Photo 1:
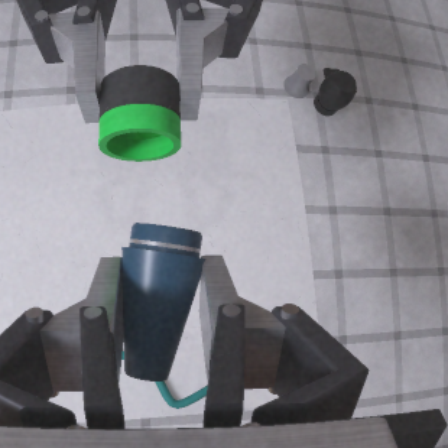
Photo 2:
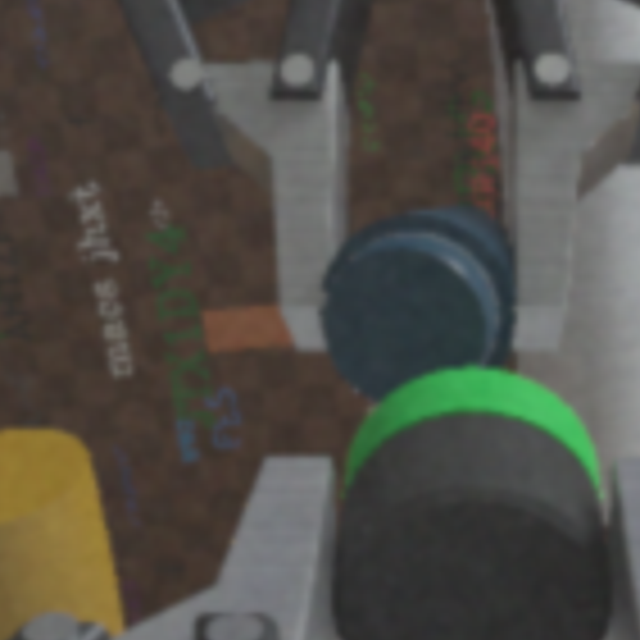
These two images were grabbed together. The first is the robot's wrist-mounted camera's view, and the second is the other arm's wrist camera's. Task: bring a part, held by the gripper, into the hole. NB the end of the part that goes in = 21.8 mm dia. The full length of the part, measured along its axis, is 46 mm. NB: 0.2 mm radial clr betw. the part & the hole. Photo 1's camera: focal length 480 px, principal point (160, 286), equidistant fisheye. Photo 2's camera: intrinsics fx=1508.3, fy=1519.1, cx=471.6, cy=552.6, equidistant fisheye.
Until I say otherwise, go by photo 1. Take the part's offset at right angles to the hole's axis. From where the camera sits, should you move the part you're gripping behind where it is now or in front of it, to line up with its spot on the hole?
Behind
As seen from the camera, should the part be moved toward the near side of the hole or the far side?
far
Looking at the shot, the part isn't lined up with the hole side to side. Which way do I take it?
Left
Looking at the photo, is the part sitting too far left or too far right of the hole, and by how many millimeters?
Too far right, 8 mm
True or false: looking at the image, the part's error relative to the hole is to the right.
True
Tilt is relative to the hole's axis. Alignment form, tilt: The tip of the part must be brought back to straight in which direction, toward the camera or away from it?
The tip must be brought back 10° away from the camera.
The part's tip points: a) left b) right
b
